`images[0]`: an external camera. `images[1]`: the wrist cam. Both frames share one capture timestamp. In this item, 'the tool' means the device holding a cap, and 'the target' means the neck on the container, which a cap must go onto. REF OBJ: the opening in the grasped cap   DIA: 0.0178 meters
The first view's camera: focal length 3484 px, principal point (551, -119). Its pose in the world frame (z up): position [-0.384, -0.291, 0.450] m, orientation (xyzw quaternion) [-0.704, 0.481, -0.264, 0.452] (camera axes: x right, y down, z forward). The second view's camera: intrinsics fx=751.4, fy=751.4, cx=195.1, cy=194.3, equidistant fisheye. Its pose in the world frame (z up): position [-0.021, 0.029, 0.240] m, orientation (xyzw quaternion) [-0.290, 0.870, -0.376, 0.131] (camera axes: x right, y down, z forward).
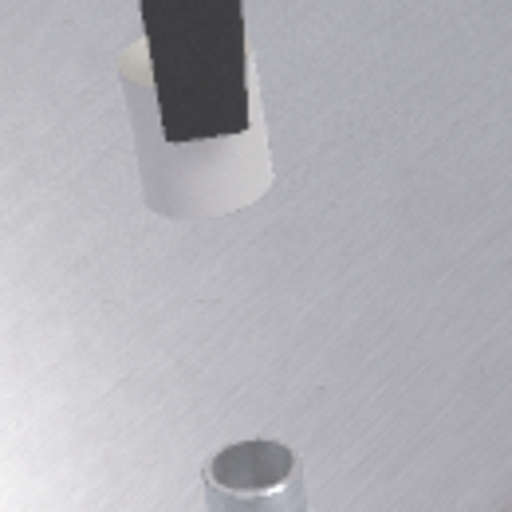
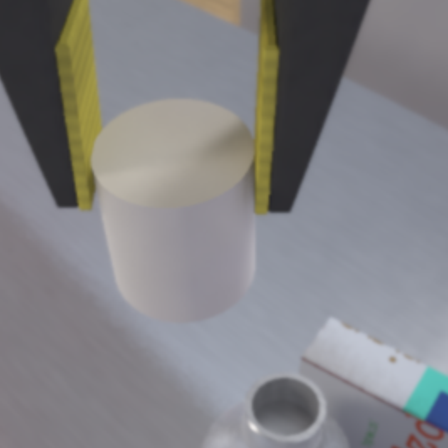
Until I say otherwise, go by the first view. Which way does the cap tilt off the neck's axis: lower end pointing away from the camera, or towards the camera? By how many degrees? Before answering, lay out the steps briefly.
Lower end at (207, 186)
10 mm back along its center line: (198, 132)
If it were straight, that would be at (200, 133)
The difference has a component of 1.5 px away from the camera
At about 3.16 px/mm, that's 1.5 / 3.16 = 0.5 mm
Its tail end leans asin(0.5 / 10) = 3° that way, so its lower end points towards the camera
Answer: 3 deg towards
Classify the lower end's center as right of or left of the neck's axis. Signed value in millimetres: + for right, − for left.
-1.5
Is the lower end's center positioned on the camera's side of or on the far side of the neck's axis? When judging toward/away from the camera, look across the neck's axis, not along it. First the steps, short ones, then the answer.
The first view: lower end at (207, 186), neck at (252, 465)
The second view: lower end at (184, 266), neck at (285, 406)
Let g be the gap along the axis, d the offset away from the first view's camera, and s the offset to the right in the first view
s ≈ -1.5 mm
In the first view it looks 45.1 mm out along the axis: 0.81 g + 0.59 d = 45.1
In the second view it looks -18.6 mm across the axis (right is positive): -0.99 d - 0.13 s = -18.6
Solving: g = 41.9 mm, d = 19.0 mm
Answer: far side
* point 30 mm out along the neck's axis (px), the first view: (232, 311)
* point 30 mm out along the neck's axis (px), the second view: (300, 313)
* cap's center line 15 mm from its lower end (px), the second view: (177, 198)
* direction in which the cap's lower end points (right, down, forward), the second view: [0.06, 0.71, 0.70]
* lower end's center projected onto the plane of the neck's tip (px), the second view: (189, 407)
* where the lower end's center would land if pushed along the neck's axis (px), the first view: (234, 399)
